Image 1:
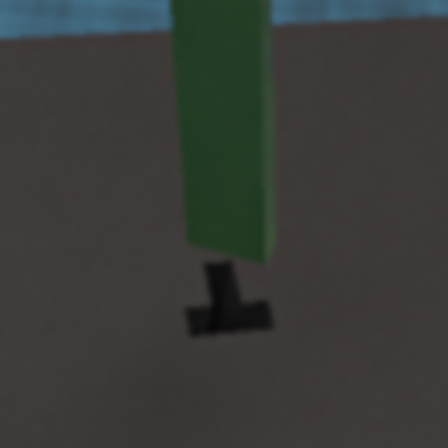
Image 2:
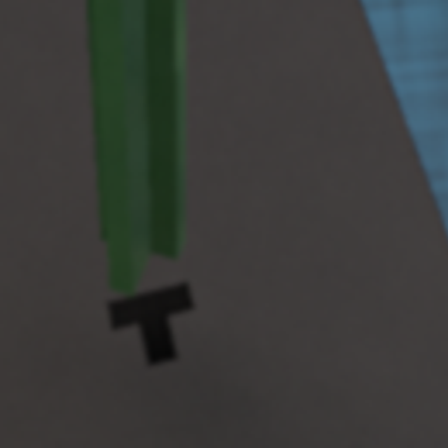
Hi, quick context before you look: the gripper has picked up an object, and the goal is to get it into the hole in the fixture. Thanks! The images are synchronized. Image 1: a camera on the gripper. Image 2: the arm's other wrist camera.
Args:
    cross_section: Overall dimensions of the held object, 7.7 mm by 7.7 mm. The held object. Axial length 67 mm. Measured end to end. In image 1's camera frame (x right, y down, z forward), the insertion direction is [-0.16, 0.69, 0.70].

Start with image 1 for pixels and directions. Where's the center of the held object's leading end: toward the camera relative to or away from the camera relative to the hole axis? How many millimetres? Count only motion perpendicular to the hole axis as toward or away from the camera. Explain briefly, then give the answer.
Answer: Image 1: lower end at [239, 222], hole at [225, 297]
Image 2: lower end at [135, 260], hole at [154, 326]
Let g be the gap along the axis, d the offset away from image 1's camera, and s the offset to the right in image 1
s ≈ -0.1 mm
In image 1 it looks 7.0 mm out along the axis: 0.57 g + 0.82 d = 7.0
In image 2 it looks 6.4 mm out along the axis: 0.54 g - 0.77 d + 0.33 s = 6.4
Solving: g = 12.1 mm, d = 0.1 mm
So: Away, 0.1 mm
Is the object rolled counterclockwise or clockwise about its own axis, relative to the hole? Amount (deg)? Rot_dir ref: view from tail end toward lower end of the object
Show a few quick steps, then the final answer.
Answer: Across its lower end, its midline runs from [201, 212] to [278, 232]
Matched to the hole, that would run from [199, 229] to [280, 215]
So it's rolled about 29° clockwise
So: Clockwise, 29°
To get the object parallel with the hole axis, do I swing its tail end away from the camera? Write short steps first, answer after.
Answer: Lower end at [239, 222]
20 mm back along its center line: [234, 85]
If it were straight, that would be at [268, 81]
The difference has a component of 8.2 px toward the camera
At about 8.72 px/mm, that's 8.2 / 8.72 = 0.9 mm
Its tail end leans asin(0.9 / 20) = 3° that way, so its lower end points away from the camera
So: Yes
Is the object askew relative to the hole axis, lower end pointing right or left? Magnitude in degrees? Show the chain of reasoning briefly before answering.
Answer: Lower end at [239, 222]
20 mm back along its center line: [234, 85]
If it were straight, that would be at [268, 81]
The difference has a component of 32.2 px left
At about 11.69 px/mm, that's 32.2 / 11.69 = 2.8 mm
Its tail end leans asin(2.8 / 20) = 8° that way, so its lower end points right
So: Right, 8°
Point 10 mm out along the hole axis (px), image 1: [237, 236]
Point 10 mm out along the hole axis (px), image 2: [138, 270]
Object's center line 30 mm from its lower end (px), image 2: [126, 44]
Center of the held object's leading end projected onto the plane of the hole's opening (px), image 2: [155, 328]
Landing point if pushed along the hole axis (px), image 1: [224, 295]
